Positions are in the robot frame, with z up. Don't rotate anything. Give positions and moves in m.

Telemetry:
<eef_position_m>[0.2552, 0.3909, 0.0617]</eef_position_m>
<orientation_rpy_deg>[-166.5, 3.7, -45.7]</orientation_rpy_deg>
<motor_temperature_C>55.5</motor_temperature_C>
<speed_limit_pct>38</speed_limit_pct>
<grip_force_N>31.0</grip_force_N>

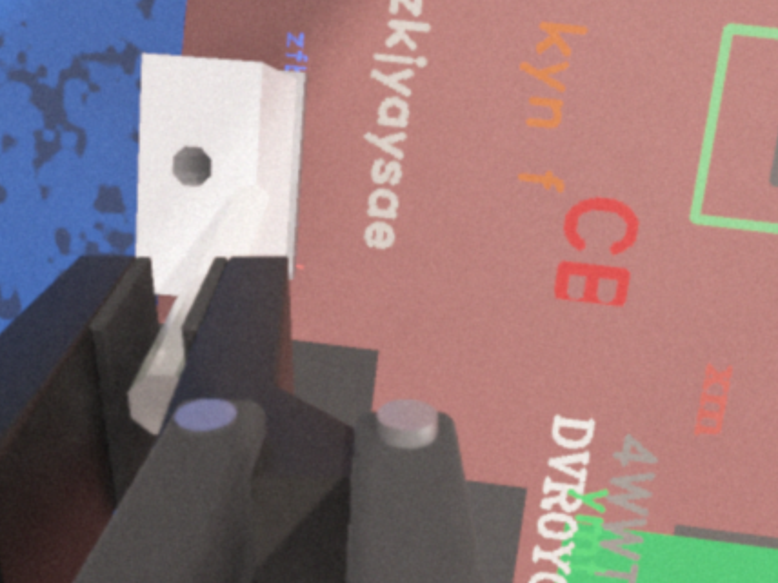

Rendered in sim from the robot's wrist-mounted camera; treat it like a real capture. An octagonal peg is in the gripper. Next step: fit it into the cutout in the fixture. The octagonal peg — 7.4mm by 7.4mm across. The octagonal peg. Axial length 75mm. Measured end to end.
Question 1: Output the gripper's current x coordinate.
0.2552
